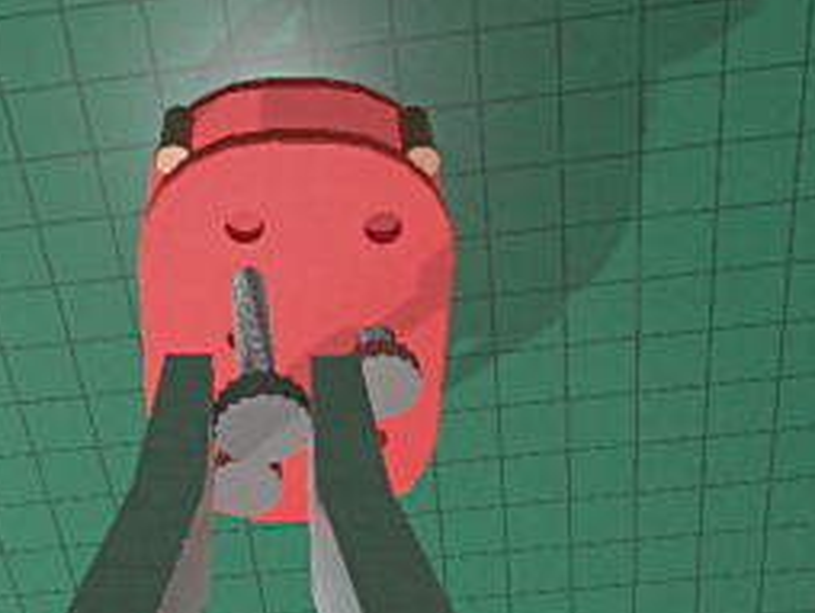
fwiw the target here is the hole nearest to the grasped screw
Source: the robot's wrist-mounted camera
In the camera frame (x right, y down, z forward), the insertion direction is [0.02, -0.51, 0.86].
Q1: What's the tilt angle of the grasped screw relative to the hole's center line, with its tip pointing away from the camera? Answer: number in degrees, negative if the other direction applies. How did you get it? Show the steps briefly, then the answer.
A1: If it were straight, the grasped screw would be seen about 34° from end-on
It's seen about 39° from end-on
Its back end leans 39 - 34 = 5° away from the camera, so its tip points towards the camera
So: -5

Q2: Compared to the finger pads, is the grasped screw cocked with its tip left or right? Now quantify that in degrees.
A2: Left, 5°
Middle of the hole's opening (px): (244, 227)
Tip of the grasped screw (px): (247, 279)
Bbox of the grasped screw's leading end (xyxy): [230, 265, 264, 292]
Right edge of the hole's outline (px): (264, 228)
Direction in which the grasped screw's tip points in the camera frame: [-0.06, -0.58, 0.82]
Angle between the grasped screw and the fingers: 6°
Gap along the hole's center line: 13.0 mm
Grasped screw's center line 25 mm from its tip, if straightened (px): (244, 395)
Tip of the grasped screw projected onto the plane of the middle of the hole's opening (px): (248, 229)
